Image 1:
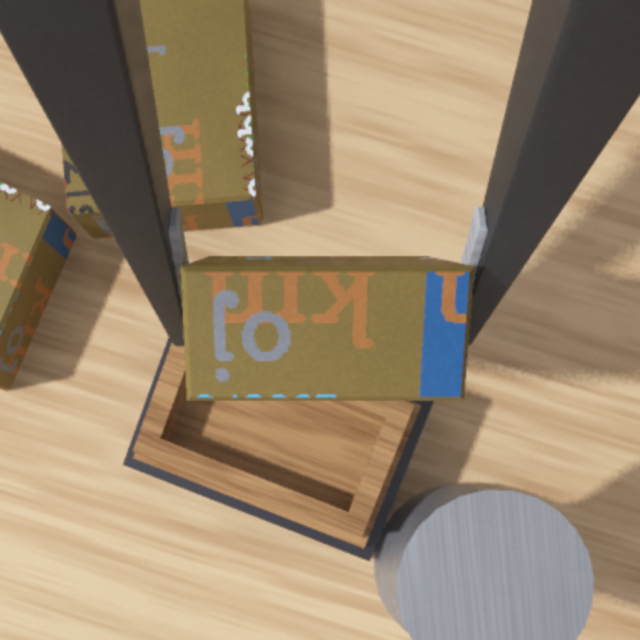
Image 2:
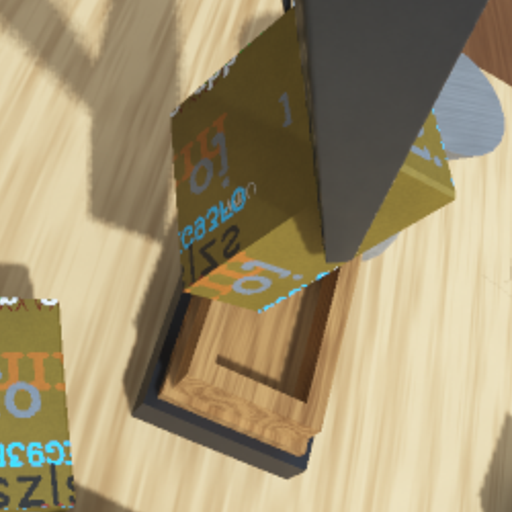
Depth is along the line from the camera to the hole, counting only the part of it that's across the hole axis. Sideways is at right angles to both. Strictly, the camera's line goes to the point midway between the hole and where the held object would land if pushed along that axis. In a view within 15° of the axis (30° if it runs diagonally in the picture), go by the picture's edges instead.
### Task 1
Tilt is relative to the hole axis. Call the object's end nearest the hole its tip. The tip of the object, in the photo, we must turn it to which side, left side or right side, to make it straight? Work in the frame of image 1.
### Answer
right
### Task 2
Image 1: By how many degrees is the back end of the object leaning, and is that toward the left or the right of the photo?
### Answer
3°, toward the right.
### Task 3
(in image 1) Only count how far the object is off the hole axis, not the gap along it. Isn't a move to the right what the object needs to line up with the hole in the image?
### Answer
No
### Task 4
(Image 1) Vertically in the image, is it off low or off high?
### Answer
High
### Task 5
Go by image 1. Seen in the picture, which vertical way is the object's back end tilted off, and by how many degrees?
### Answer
Down, 17°
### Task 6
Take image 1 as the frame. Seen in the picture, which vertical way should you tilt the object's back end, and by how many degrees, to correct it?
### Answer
Up, 17°
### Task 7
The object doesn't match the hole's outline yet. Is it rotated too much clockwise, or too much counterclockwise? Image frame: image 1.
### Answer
It's rotated too much counterclockwise.
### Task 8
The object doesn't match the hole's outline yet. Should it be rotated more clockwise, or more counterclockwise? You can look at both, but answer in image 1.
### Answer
It should be rotated more clockwise.
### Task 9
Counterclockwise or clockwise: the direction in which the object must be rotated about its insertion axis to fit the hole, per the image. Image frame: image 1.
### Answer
clockwise
